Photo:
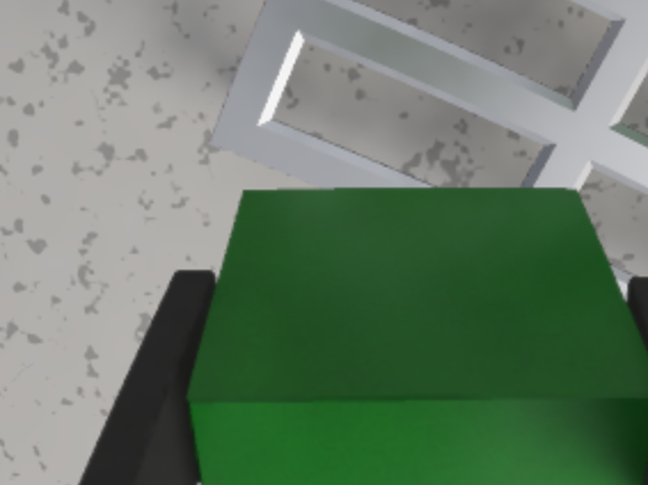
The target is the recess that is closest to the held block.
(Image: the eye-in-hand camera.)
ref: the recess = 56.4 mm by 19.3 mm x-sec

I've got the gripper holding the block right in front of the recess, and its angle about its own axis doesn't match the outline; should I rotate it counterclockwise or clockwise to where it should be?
Rotate it 24° clockwise.
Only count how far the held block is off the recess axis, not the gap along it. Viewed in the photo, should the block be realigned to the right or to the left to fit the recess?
Left
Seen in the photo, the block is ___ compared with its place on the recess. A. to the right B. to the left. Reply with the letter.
A
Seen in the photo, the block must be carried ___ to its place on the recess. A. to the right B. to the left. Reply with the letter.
B
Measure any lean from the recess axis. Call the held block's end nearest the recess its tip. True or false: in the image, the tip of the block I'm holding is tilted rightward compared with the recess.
False
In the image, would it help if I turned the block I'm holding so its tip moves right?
Yes
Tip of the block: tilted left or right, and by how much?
Left by 3°
